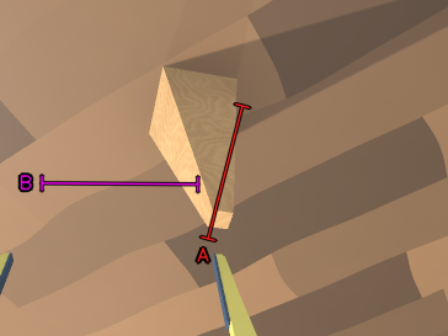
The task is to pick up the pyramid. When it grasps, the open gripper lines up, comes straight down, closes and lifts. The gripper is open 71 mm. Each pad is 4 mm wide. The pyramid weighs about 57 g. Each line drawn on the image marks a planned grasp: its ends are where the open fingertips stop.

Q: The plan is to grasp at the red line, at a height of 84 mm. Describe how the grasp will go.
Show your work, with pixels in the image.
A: Open fingertips: (208, 238) and (242, 105)
Way in: clear.
The fingers overlap it by 26 mm from their tips.
Width at the pads: 17 mm
Once gripped, the pads press on it about 10° from head-on.
Weight: about 57 g
Center of mass: (197, 130), 5 mm horizontally from the middle of where it's gripped
The pads can hold that.
Answer: It's held firmly, and lifts cleanly.
